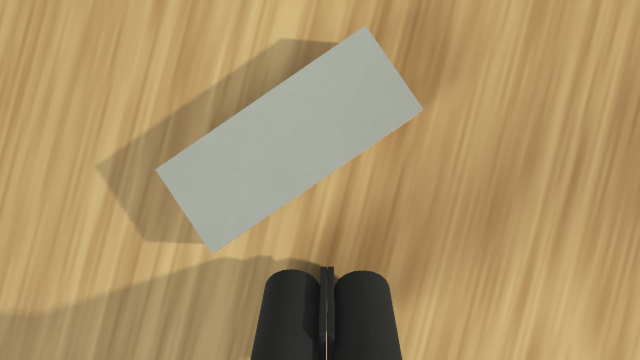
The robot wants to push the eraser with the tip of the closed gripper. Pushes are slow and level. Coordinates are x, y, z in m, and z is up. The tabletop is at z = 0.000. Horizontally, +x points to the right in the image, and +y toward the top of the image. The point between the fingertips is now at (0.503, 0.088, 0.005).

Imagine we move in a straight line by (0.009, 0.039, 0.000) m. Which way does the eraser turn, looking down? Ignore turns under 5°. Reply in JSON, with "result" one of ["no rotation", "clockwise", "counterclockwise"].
{"result": "counterclockwise"}

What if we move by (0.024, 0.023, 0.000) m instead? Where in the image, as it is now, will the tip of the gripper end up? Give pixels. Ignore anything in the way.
(426, 197)
